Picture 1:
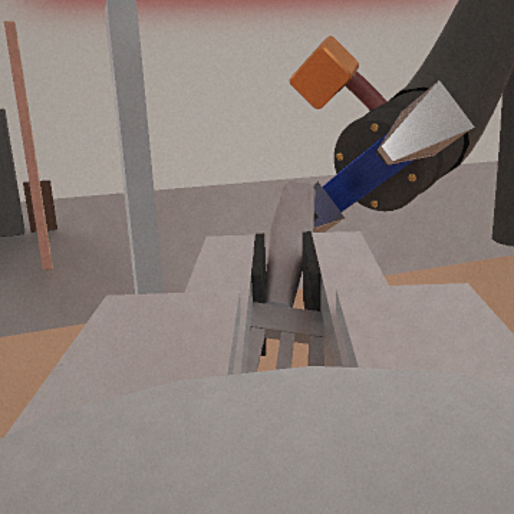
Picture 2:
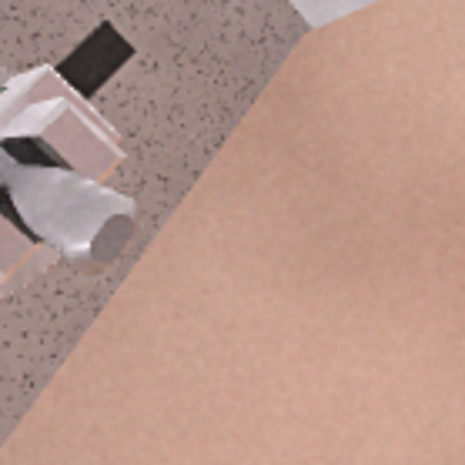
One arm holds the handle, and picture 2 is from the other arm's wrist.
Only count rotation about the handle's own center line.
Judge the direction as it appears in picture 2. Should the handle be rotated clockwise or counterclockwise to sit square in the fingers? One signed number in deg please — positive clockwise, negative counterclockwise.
9
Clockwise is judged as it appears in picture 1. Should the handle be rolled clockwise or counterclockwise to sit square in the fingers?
counterclockwise
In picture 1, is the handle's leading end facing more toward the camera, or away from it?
away
